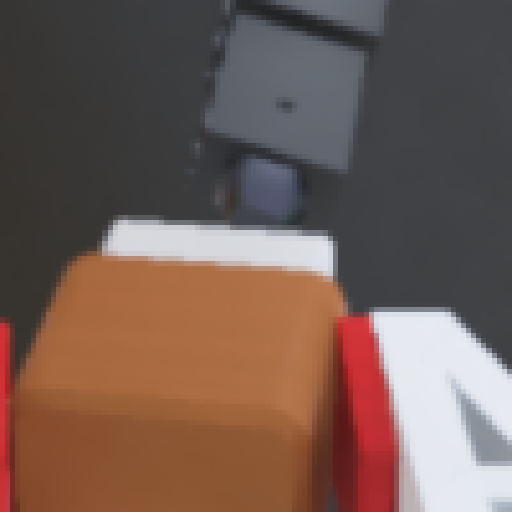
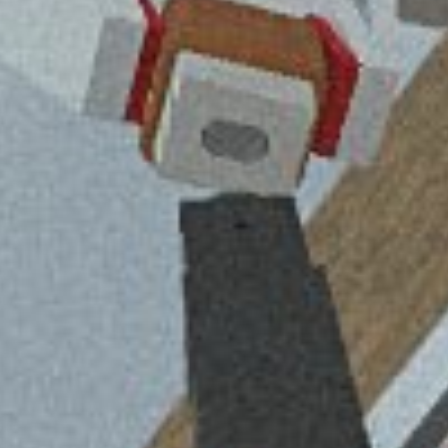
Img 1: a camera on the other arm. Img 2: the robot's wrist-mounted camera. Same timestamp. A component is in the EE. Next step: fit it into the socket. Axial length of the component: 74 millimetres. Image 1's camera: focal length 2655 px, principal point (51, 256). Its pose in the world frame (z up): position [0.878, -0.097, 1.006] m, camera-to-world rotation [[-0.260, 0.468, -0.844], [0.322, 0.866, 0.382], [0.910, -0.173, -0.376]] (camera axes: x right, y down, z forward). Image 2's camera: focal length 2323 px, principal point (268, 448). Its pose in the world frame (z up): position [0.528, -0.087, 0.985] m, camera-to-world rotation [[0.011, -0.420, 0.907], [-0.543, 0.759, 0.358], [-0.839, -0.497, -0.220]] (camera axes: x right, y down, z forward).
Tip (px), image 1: (256, 222)
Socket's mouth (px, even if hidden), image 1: (222, 303)
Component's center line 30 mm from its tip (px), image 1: (296, 41)
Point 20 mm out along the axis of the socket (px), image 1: (267, 163)
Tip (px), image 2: (233, 200)
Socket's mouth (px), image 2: (235, 141)
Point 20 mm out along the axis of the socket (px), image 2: (240, 217)
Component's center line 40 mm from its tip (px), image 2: (267, 392)
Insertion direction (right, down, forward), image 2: [-0.04, -0.45, 0.89]
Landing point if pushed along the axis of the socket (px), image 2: (230, 151)
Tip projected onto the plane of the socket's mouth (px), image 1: (225, 318)
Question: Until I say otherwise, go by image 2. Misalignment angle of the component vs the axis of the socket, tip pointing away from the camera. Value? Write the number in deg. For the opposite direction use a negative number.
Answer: 0
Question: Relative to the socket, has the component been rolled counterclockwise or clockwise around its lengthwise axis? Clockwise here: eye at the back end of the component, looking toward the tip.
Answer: Counterclockwise
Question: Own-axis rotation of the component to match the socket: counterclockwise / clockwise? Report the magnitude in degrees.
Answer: Clockwise, 16 degrees
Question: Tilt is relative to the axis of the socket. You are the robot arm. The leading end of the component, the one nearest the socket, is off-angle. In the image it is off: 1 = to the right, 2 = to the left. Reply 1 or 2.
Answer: 2
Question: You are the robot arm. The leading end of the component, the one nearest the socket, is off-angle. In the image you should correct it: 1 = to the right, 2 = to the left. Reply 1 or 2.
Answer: 1
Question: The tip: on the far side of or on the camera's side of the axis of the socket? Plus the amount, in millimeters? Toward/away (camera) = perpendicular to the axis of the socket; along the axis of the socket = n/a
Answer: Far side, 1 mm
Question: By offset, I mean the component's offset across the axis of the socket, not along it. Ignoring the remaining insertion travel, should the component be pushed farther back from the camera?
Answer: No.
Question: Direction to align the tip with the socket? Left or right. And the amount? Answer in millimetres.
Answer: Right, 1 mm
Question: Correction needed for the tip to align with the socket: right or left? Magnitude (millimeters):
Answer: Right, 1 mm
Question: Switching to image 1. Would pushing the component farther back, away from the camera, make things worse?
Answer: Yes
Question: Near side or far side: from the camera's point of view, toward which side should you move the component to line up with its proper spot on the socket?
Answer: Near side
